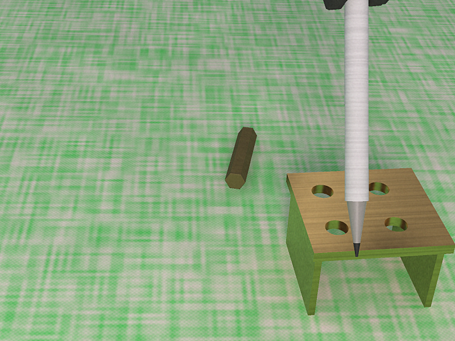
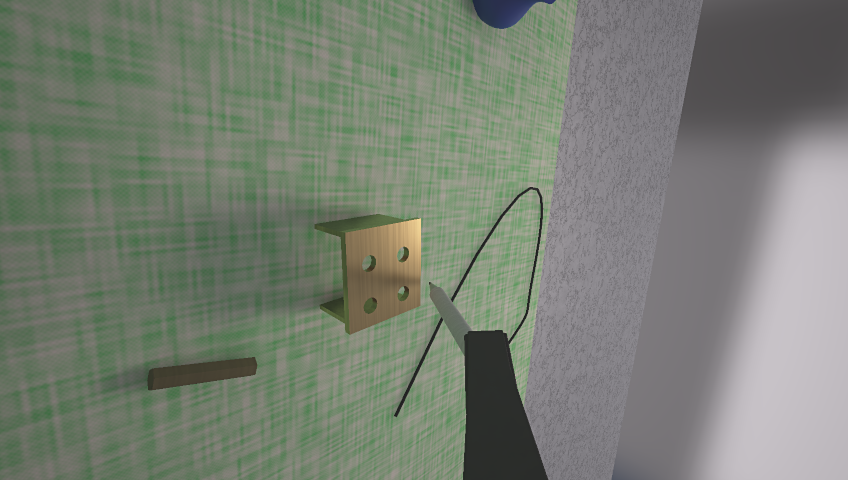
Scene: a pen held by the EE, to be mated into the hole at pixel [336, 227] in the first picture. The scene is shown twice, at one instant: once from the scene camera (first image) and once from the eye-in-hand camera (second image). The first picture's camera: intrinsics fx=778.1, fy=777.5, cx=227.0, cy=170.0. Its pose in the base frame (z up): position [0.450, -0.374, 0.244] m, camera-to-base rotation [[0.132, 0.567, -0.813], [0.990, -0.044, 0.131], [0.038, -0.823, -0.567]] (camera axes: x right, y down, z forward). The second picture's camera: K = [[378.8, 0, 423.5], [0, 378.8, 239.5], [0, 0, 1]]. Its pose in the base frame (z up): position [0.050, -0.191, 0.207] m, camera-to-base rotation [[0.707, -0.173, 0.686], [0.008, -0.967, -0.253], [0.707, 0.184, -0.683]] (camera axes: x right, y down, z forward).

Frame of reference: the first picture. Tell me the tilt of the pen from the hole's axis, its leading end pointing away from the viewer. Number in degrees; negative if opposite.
-32.9

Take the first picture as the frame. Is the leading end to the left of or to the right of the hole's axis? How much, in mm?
Right, 10 mm

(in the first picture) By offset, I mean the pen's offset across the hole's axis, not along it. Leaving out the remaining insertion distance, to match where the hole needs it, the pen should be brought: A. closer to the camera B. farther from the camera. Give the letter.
B

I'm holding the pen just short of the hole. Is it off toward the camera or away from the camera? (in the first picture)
It's off toward the camera.
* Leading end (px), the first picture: (356, 256)
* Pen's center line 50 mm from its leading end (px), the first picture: (356, 131)
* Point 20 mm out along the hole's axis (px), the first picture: (342, 189)
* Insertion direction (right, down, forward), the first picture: [-0.04, 0.82, 0.57]
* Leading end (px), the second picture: (429, 282)
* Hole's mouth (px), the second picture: (403, 293)
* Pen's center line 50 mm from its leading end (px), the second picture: (448, 311)
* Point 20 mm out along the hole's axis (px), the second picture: (425, 303)
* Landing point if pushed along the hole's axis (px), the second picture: (427, 281)
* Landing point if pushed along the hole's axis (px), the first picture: (356, 261)
